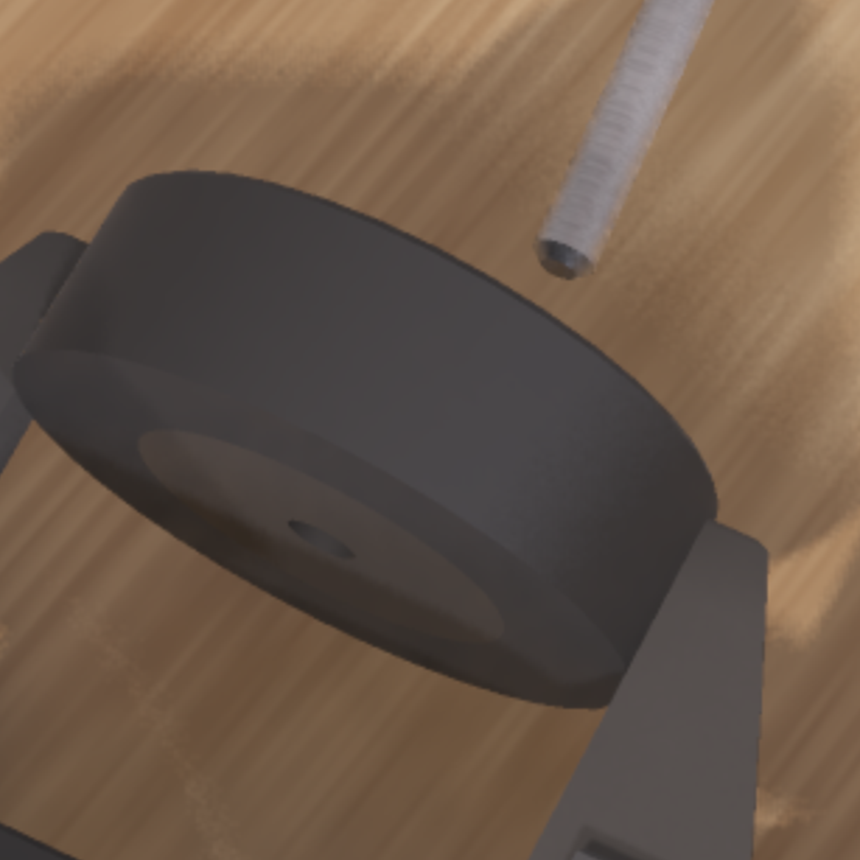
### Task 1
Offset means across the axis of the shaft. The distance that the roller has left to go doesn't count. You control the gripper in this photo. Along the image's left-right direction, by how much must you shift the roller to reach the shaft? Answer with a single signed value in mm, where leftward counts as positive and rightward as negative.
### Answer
-6.9 mm
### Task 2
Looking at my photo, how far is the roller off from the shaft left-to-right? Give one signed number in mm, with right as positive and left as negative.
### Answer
-6.9 mm
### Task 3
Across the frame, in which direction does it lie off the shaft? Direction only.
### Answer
left
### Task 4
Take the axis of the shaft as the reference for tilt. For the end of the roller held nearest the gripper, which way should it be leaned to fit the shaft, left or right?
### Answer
right
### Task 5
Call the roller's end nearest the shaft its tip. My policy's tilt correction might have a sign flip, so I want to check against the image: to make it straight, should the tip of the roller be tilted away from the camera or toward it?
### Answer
The tip should be tilted away from the camera.
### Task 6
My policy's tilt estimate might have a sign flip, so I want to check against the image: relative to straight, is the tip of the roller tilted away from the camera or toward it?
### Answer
The tip is tilted toward the camera.
